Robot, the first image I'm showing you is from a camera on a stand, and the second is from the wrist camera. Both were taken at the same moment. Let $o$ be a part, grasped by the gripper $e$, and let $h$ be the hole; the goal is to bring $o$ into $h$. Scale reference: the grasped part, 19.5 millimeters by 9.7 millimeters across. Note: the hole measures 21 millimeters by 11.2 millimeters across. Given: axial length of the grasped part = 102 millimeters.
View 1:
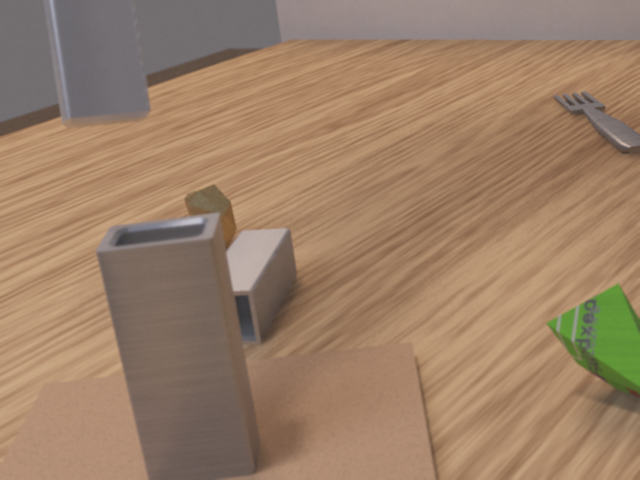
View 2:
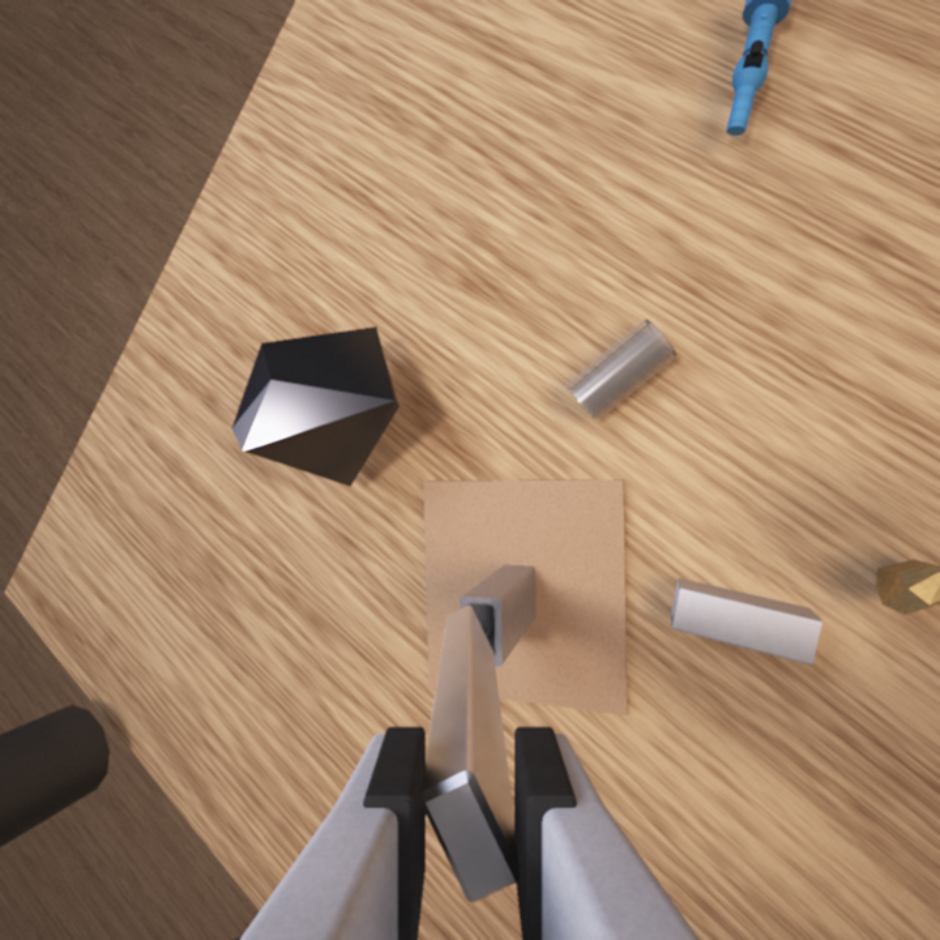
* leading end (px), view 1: [107, 122]
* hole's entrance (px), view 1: [159, 231]
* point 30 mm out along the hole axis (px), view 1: [134, 108]
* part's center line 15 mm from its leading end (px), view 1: [97, 58]
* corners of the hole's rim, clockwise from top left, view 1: [120, 229], [205, 218], [199, 235], [110, 245]
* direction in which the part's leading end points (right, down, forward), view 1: [0.14, 0.99, 0.02]
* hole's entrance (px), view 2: [480, 631]
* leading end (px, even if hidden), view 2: [470, 634]
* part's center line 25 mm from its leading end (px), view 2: [470, 660]
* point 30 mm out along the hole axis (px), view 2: [454, 658]
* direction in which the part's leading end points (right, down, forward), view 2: [0.00, 0.00, 1.00]
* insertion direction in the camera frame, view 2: [0.33, -0.03, 0.94]
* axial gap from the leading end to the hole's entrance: 26 mm
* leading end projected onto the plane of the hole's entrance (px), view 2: [492, 612]
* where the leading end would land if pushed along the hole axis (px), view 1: [130, 228]

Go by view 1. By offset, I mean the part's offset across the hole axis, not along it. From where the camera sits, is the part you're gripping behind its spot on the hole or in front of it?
Behind

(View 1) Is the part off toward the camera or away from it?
away

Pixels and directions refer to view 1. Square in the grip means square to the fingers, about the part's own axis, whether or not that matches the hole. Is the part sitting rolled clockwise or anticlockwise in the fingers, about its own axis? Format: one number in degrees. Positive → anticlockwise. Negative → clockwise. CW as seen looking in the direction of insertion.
26

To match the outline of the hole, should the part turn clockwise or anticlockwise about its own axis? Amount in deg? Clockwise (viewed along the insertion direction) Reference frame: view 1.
25 degrees clockwise

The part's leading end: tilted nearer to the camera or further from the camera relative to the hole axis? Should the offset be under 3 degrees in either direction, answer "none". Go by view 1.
nearer

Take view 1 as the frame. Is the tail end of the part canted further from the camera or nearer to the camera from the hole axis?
further

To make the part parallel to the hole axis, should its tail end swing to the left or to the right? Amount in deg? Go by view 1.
3 degrees left

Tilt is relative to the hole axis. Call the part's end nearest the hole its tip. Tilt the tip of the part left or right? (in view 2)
Right
